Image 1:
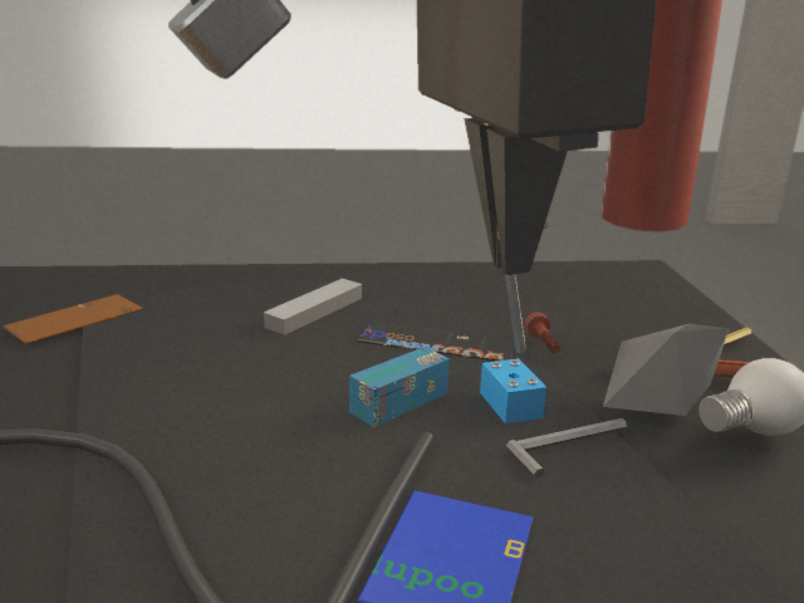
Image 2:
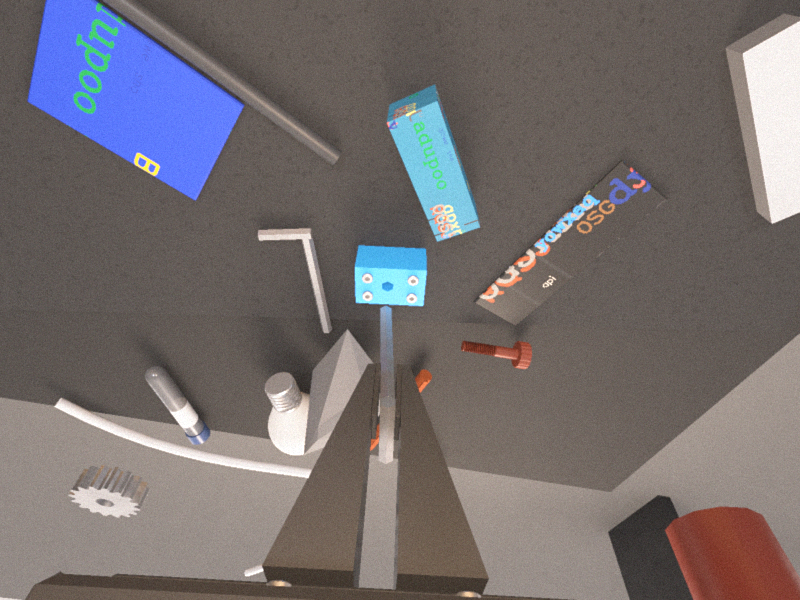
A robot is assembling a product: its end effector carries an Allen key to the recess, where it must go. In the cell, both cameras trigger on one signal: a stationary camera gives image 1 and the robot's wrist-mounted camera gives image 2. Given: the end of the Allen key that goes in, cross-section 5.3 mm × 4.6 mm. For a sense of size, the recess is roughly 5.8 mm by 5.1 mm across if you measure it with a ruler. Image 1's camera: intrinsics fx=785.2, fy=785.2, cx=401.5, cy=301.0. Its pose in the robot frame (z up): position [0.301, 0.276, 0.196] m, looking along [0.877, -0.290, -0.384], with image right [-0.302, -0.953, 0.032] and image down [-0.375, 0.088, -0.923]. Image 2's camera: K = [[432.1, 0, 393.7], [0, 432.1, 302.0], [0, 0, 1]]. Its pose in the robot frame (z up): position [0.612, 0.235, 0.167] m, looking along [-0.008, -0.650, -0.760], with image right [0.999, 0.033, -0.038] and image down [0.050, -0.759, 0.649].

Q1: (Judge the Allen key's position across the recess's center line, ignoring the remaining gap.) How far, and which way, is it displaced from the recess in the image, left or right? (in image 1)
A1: 2.2 mm right

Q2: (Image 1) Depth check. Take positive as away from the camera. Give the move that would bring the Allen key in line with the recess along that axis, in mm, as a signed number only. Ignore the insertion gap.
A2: -1.1

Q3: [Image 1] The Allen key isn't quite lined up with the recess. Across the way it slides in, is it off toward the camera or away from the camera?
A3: away

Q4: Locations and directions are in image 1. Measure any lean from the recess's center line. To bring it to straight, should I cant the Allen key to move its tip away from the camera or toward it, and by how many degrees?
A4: Tip toward the camera, 3°
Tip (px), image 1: (521, 350)
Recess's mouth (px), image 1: (514, 375)
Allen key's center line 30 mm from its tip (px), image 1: (513, 294)
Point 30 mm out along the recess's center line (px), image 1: (519, 319)
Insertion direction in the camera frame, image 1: [-0.03, 0.92, 0.38]
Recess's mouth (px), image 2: (387, 286)
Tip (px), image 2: (385, 310)
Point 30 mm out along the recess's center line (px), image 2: (383, 334)
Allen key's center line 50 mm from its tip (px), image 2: (387, 387)
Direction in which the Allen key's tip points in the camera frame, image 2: [-0.03, -0.48, 0.88]
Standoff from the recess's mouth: 13.3 mm
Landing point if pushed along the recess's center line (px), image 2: (387, 290)
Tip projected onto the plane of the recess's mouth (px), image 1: (518, 375)

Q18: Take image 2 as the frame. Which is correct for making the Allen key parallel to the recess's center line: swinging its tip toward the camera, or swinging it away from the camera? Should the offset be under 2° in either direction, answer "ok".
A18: Toward

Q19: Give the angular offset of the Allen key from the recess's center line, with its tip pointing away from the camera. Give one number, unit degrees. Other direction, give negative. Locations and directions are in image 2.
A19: 12

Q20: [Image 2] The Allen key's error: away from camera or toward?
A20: Away from the camera.

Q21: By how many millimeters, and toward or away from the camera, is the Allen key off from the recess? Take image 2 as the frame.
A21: 2.5 mm away from the camera.
